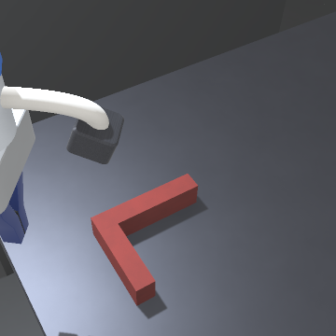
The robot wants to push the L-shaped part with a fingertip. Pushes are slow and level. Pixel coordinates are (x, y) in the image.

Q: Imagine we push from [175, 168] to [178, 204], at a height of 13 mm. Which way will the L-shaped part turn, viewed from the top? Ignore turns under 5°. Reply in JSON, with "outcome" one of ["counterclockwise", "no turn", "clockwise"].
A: {"outcome": "clockwise"}

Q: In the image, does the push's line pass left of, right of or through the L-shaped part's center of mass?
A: Right of it

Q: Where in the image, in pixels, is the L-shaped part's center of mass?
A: [139, 229]

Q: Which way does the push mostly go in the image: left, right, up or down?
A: down
